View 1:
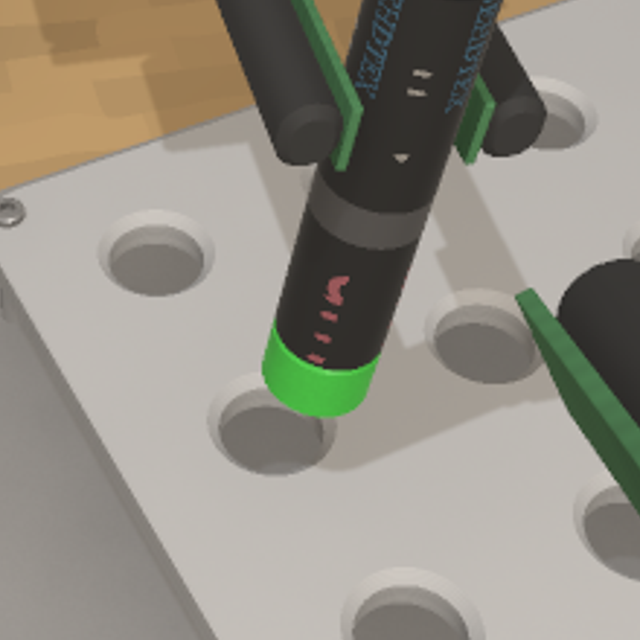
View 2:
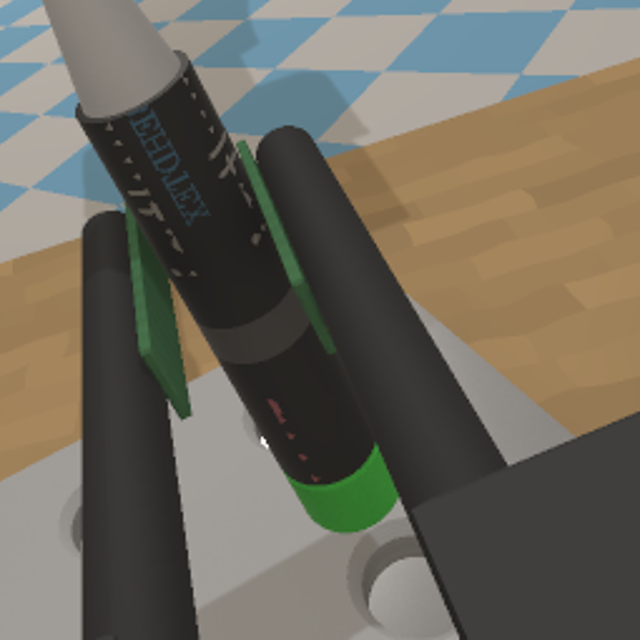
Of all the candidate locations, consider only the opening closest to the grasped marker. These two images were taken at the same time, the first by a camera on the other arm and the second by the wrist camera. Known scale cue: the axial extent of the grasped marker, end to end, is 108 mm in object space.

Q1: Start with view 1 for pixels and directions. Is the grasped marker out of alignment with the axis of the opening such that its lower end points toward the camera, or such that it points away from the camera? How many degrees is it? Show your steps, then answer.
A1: If it were straight, the grasped marker would be seen about 39° from end-on
It's seen about 43° from end-on
Its top leans 43 - 39 = 4° away from the camera, so its lower end points toward the camera
Final answer: Toward, 4 deg

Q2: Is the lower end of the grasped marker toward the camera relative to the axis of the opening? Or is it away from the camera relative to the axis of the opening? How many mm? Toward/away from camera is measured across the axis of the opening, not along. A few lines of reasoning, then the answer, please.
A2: View 1: lower end at [313, 379], opening at [271, 422]
View 2: lower end at [352, 487], opening at [412, 576]
Let g be the gap along the axis, d the offset away from view 1's camera, and s the offset to the right in view 1
s ≈ 5.4 mm
In view 1 it looks 6.6 mm out along the axis: 0.6 g + 0.8 d - 0.01 s = 6.6
In view 2 it looks 12.0 mm out along the axis: 0.6 g - 0.77 d + 0.23 s = 12.0
Solving: g = 14.6 mm, d = -2.6 mm
Final answer: Toward, 2.6 mm

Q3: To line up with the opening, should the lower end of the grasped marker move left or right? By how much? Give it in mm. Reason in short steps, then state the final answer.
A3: Lower end at [313, 379], opening at [271, 422]
Gap along the axis ≈ 14.6 mm
Pushed straight in, it lands at [306, 441]
Its miss has a component of 36.2 px right
Scale that way ≈ 6.76 px/mm
Offset = 36.2 / 6.76 = 5.4 mm
Final answer: Left, 5.4 mm

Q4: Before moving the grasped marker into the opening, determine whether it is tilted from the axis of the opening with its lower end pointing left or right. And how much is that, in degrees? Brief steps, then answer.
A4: Lower end at [313, 379]
50 mm back along its center line: [396, 112]
If it were straight, that would be at [345, 121]
The difference has a component of 50.8 px right
At about 8.32 px/mm, that's 50.8 / 8.32 = 6.1 mm
Its top leans asin(6.1 / 50) = 7° that way, so its lower end points left
Final answer: Left, 7 deg

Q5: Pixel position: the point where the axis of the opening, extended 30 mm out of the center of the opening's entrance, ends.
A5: [284, 289]

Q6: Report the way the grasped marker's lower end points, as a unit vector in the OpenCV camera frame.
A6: [-0.12, 0.73, 0.67]

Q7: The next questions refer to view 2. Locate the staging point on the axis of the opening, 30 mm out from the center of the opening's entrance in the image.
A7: [363, 422]

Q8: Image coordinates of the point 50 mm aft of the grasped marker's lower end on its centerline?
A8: [209, 228]

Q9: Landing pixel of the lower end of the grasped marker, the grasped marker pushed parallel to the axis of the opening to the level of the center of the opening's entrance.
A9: [376, 557]
